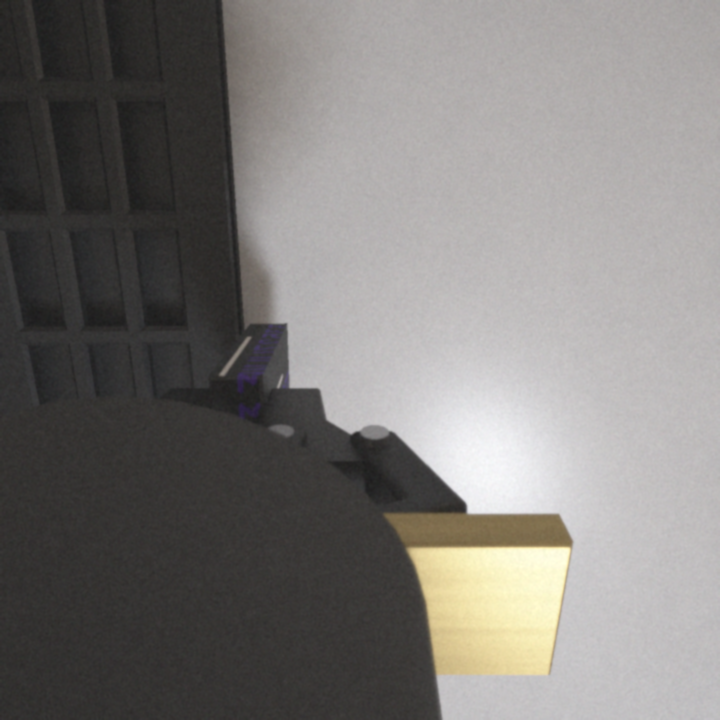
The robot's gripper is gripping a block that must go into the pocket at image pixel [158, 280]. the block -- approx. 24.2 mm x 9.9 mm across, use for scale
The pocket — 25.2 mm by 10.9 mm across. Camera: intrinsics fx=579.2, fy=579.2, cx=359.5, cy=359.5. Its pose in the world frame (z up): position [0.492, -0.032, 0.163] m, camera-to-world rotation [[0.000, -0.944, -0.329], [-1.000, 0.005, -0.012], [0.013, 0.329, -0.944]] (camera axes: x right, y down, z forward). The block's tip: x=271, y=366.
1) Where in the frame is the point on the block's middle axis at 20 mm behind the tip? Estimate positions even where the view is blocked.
x=261, y=387

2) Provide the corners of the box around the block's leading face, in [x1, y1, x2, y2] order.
[253, 325, 288, 406]

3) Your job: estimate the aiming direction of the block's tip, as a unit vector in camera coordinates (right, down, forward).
[-0.03, -0.25, 0.97]

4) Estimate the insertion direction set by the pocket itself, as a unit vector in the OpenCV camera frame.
[-0.01, -0.33, 0.94]

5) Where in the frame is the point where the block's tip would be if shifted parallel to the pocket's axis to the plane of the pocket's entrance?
x=271, y=364

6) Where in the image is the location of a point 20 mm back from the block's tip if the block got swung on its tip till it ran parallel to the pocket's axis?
x=260, y=394

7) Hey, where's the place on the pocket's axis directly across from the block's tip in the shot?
x=156, y=281

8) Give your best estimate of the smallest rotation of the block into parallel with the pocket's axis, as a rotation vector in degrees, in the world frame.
[-1, -5, 0]

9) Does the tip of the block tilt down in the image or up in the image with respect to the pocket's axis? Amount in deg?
5° down

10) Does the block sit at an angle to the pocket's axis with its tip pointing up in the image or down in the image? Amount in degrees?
5° down

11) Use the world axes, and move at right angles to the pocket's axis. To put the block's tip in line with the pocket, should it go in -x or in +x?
+x

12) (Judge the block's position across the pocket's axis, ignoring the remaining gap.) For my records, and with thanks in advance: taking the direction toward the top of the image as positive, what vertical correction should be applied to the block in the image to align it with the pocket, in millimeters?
+23.5 mm

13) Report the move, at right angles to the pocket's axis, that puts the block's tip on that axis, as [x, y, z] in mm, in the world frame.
[23.5, 28.4, 0.0]
